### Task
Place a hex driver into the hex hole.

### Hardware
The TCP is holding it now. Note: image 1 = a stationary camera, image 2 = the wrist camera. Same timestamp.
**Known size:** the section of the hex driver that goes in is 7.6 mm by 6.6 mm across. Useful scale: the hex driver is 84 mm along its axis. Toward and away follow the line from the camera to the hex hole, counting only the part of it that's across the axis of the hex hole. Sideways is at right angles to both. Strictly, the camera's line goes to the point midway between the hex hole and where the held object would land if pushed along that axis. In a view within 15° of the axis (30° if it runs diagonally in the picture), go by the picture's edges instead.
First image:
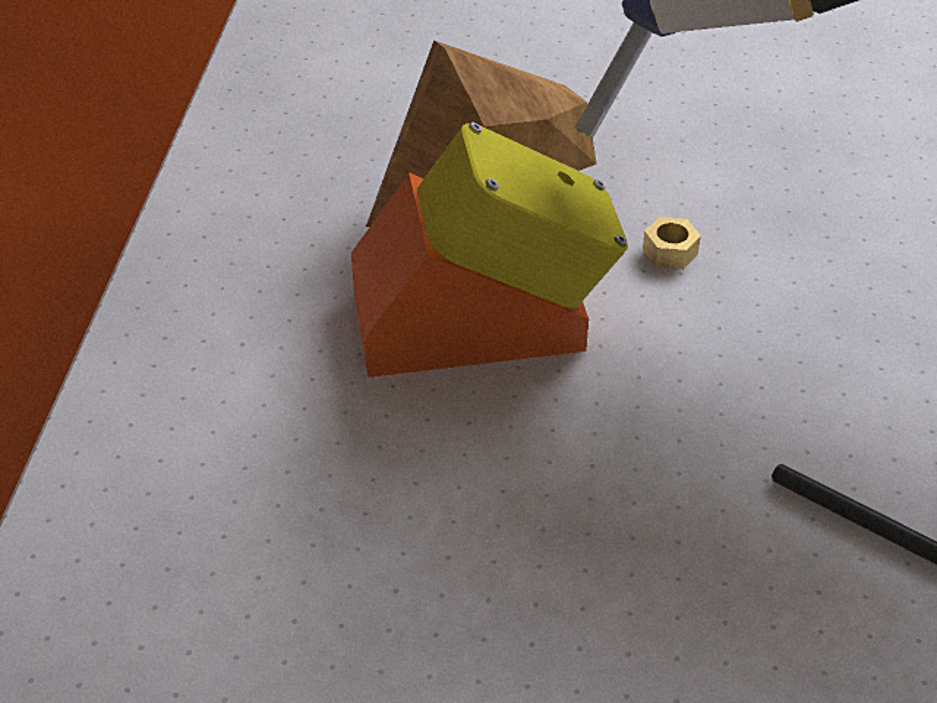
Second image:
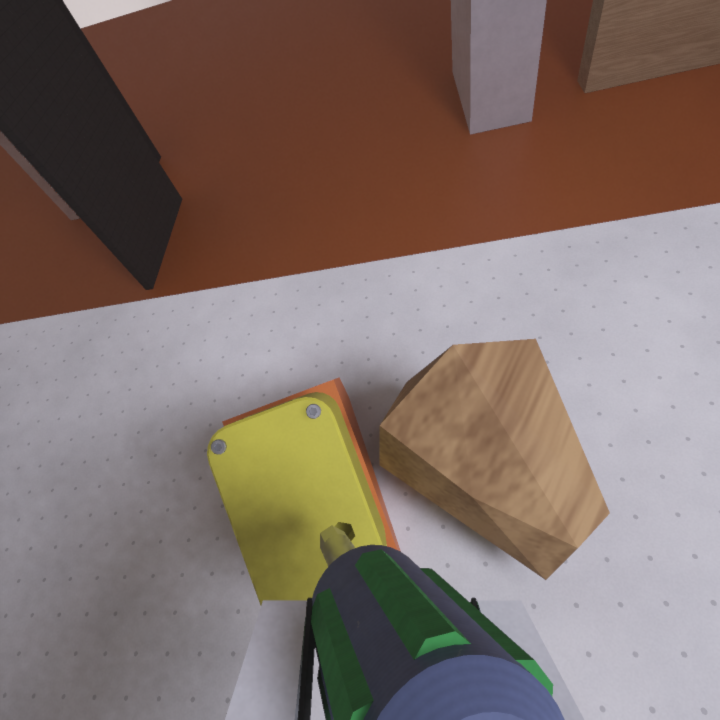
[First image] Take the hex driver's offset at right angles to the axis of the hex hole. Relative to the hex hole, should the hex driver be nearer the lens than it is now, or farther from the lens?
Farther
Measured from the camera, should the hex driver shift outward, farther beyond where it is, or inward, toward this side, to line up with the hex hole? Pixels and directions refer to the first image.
Outward
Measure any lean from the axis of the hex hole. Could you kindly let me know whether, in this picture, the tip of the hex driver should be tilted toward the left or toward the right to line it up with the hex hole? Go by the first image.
The tip should be tilted toward the left.
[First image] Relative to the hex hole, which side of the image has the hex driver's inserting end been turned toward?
Right
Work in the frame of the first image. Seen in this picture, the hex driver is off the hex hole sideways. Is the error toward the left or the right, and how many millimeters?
Toward the left, 5.3 mm
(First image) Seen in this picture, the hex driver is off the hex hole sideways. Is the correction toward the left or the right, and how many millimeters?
Toward the right, 5.3 mm
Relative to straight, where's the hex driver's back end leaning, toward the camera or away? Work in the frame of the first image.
It's leaning away from the camera.
